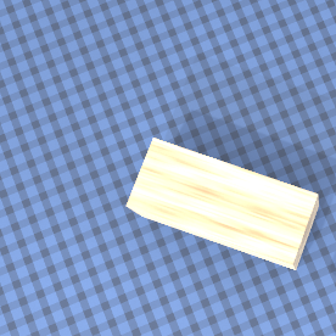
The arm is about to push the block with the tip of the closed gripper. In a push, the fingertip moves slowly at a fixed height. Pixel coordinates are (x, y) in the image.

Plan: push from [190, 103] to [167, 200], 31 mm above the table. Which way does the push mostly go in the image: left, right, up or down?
down

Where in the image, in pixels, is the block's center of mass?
[226, 205]

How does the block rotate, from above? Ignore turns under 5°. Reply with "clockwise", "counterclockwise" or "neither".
counterclockwise
